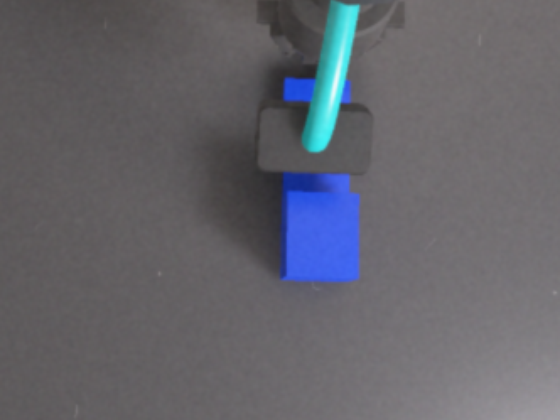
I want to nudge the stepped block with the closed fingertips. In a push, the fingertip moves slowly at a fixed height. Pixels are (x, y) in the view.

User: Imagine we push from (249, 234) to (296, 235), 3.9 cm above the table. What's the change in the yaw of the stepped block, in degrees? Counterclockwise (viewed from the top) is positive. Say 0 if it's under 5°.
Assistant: 11
